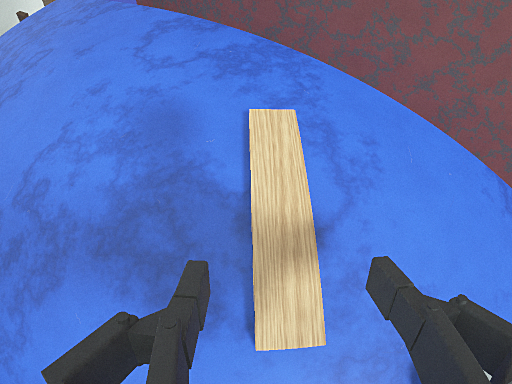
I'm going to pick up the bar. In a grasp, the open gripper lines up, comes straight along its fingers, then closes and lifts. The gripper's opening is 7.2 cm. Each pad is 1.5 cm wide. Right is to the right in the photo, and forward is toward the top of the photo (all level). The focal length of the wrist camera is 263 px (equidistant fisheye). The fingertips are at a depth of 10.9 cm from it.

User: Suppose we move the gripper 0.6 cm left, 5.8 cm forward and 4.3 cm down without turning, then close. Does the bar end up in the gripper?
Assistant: Yes.
